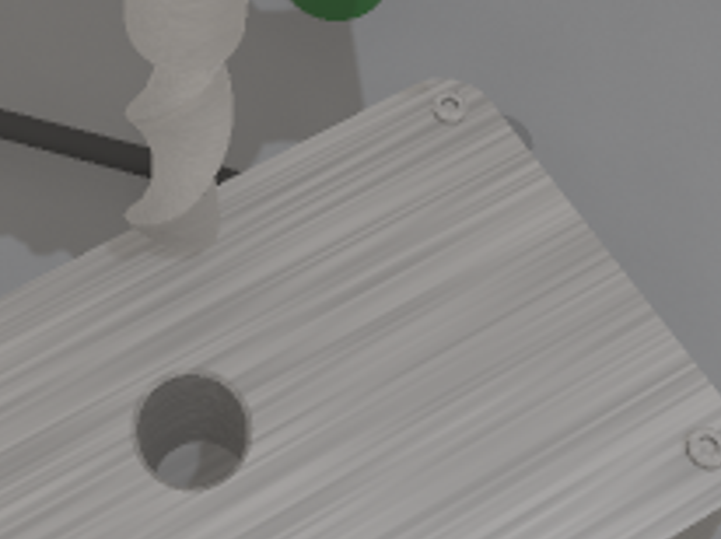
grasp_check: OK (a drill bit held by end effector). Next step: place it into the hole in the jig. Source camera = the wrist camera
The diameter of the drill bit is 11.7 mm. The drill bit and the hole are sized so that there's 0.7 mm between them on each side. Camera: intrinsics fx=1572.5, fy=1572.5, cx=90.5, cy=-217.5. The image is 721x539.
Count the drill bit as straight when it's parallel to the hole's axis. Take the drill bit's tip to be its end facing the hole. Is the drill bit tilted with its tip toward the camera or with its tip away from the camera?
It's tilted 5.1° with its tip away from the camera.

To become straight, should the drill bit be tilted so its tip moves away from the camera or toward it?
It should be tilted so its tip moves toward the camera.

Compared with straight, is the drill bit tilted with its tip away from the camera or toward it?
It's tilted with its tip away from the camera.

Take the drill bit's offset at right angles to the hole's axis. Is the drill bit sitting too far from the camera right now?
Yes

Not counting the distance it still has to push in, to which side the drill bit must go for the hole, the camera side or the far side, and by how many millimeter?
To the camera side, 22 mm.

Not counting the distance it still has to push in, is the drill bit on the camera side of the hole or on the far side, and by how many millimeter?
On the far side, 22 mm.

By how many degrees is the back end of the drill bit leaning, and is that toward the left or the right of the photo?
4.3°, toward the right.

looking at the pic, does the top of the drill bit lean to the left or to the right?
right

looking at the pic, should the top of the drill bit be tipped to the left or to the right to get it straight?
left
